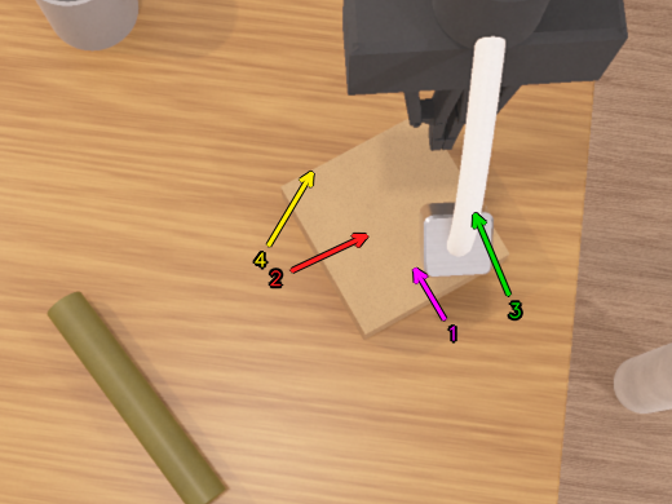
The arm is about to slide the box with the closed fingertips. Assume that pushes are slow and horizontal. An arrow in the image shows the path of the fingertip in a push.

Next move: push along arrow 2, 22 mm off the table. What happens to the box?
It slides along with almost no turn.
